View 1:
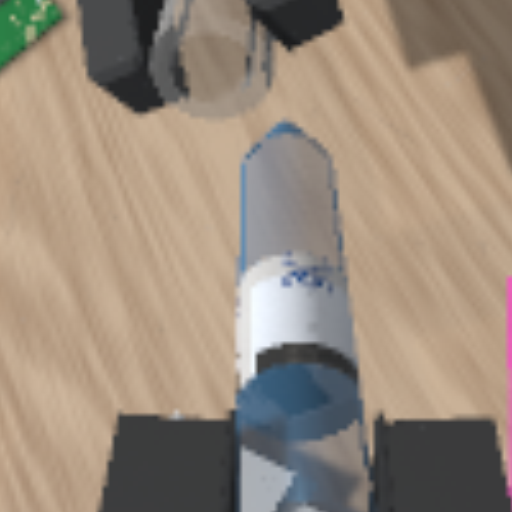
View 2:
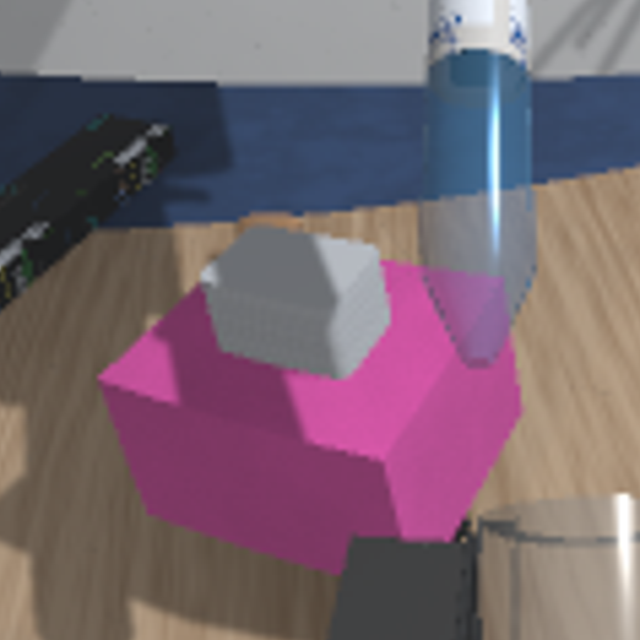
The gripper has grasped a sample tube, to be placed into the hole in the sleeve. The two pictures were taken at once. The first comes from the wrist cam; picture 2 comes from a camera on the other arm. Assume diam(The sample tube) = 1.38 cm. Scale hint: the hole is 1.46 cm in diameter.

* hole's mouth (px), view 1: [211, 68]
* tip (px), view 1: [285, 129]
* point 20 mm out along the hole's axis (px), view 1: [201, 126]
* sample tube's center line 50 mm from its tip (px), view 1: [295, 331]
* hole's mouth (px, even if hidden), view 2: [587, 523]
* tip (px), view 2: [477, 364]
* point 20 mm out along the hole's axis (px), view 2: [583, 354]
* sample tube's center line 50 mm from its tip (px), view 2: [478, 35]
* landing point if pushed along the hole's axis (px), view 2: [472, 536]
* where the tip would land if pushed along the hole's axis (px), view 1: [287, 68]

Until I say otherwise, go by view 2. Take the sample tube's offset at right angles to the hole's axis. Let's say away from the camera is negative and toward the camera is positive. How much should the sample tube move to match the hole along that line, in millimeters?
+6.5 mm

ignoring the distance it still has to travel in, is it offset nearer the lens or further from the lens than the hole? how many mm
further from the lens, 6.5 mm

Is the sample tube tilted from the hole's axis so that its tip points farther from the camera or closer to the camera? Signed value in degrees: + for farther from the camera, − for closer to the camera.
-1

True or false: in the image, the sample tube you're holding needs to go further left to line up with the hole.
False

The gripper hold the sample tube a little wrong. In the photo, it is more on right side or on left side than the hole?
Left side

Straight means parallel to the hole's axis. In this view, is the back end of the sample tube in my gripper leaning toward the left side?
Yes
